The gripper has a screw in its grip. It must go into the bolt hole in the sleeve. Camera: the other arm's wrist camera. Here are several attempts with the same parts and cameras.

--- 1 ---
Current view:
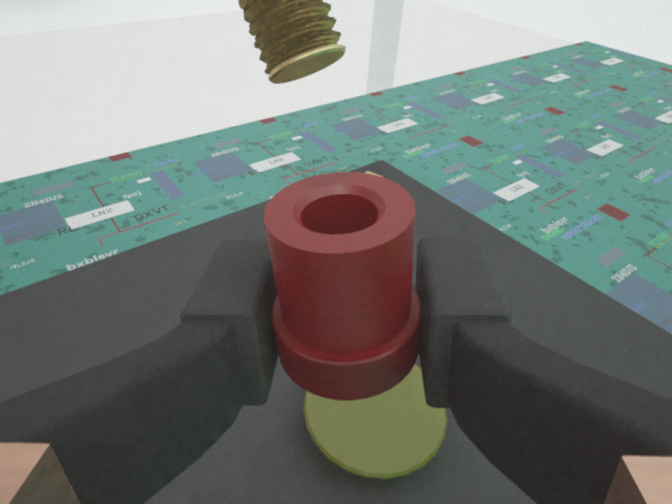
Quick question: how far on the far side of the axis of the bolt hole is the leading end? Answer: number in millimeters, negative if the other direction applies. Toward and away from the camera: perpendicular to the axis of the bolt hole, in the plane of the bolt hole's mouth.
-3.8
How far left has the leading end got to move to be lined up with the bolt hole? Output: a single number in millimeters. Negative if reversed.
-2.0
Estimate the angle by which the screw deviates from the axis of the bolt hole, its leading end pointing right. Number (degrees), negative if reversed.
+16.5
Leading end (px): x=308, y=68
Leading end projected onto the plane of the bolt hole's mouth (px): x=323, y=226
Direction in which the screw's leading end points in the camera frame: [0.36, 0.92, 0.16]

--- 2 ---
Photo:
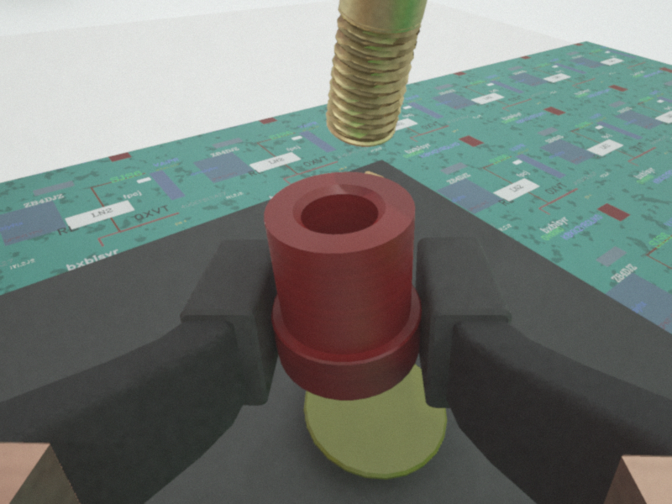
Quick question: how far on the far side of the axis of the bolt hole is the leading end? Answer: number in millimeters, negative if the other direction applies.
+1.1
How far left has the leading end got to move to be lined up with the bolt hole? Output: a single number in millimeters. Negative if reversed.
+3.0
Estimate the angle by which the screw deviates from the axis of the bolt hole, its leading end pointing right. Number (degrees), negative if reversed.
-9.6
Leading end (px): x=360, y=125
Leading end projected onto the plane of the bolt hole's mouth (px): x=363, y=201
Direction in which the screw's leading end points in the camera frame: [-0.11, 0.63, 0.77]
